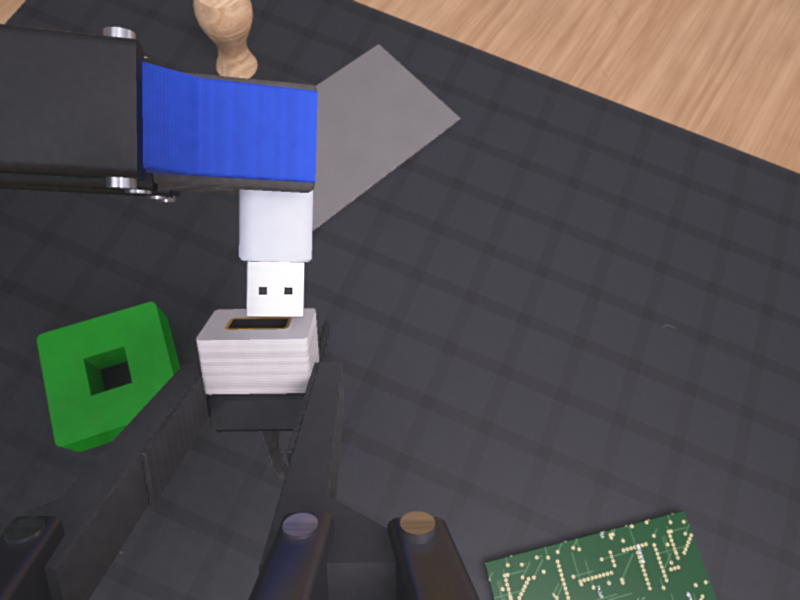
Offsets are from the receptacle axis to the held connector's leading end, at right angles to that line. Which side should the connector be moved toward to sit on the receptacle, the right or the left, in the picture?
left

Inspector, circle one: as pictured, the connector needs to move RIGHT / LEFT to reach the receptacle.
Left

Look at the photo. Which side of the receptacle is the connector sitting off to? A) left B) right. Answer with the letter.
B

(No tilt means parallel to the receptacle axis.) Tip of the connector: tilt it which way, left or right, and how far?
7° to the right

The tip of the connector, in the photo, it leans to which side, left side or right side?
left

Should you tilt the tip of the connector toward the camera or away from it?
away

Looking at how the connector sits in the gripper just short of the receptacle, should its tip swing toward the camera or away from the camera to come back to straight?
Its tip should swing 16° away from the camera.
